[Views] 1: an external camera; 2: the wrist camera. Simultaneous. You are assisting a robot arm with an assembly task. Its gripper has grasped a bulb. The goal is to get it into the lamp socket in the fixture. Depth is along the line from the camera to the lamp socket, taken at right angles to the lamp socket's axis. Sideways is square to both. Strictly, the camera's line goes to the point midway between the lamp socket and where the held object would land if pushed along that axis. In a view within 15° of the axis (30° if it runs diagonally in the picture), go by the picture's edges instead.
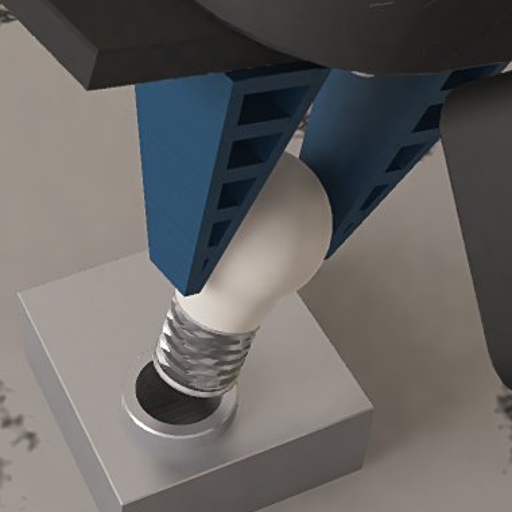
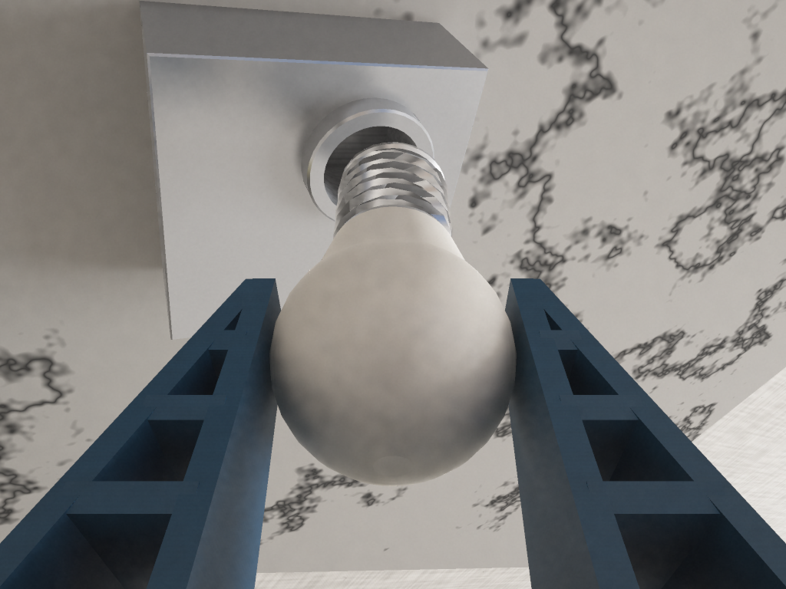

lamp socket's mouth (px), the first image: (179, 388)
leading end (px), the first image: (193, 368)
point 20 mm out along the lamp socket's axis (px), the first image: (180, 325)
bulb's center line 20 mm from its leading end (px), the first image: (225, 289)
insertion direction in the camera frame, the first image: [0.01, 0.65, 0.76]
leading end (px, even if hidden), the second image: (393, 187)
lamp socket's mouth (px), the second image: (373, 172)
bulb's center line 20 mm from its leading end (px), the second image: (393, 272)
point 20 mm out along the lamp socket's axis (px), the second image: (413, 241)
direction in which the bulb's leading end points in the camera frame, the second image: [0.00, -0.69, 0.72]
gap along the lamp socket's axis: 11.1 mm
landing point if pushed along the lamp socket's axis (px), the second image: (371, 152)
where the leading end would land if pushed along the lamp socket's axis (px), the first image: (192, 401)
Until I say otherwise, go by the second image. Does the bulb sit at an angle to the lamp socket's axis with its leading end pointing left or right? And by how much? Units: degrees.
17.3° right
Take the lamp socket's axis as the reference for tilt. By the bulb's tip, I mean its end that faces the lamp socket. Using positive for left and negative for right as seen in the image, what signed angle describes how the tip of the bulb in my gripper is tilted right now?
-17.3°
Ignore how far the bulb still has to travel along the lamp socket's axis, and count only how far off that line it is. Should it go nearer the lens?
No
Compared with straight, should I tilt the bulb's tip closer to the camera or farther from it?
Closer to the camera.
